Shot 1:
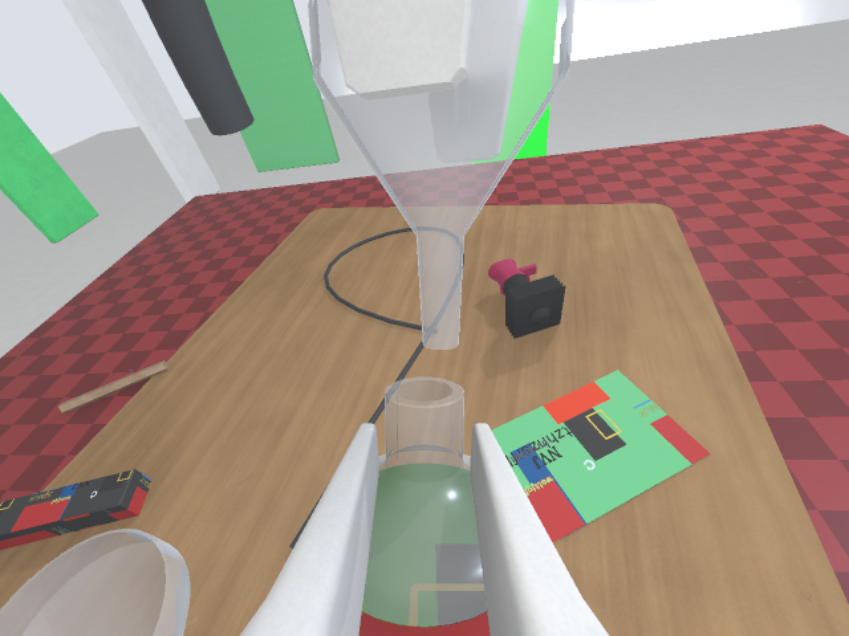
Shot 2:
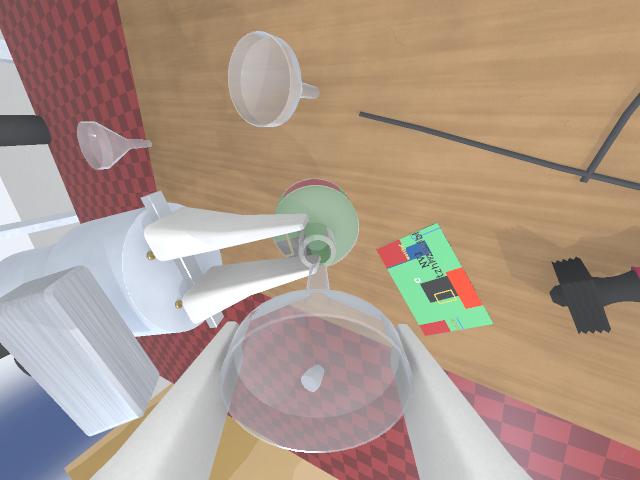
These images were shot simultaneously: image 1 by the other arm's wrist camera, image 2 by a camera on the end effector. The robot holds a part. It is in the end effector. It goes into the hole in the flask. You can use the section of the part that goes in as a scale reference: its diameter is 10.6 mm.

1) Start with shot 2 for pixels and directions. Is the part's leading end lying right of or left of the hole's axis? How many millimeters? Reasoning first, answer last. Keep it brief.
Tip at (318, 270), hole at (317, 252)
Gap along the axis ≈ 11.8 mm
Pushed straight in, it lands at (317, 259)
Its miss has a component of 0.8 px left
Scale that way ≈ 1.95 px/mm
Offset = 0.8 / 1.95 = 0.4 mm
Final answer: 0.4 mm left

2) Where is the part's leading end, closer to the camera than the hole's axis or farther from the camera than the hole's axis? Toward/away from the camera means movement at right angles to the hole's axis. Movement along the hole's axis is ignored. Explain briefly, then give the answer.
Shot 2: tip at (318, 270), hole at (317, 252)
Shot 1: tip at (440, 344), hole at (424, 389)
Let g be the gap along the axis, d the offset away from shot 2's camera, and s the offset to the right in shot 2
s ≈ -0.4 mm
In shot 2 it looks 8.7 mm out along the axis: 0.42 g + 0.91 d = 8.7
In shot 1 it looks 10.6 mm out along the axis: 0.93 g - 0.07 d + 0.36 s = 10.6
Solving: g = 11.9 mm, d = 4.1 mm
Final answer: farther
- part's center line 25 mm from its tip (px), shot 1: (440, 236)
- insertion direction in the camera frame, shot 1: [0.00, 0.98, 0.18]
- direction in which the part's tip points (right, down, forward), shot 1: [0.01, 0.97, 0.22]
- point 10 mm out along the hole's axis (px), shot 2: (318, 261)
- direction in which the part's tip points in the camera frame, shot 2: [0.00, -0.38, 0.93]
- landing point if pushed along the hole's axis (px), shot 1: (440, 391)

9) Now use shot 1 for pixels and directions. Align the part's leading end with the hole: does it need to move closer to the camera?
no
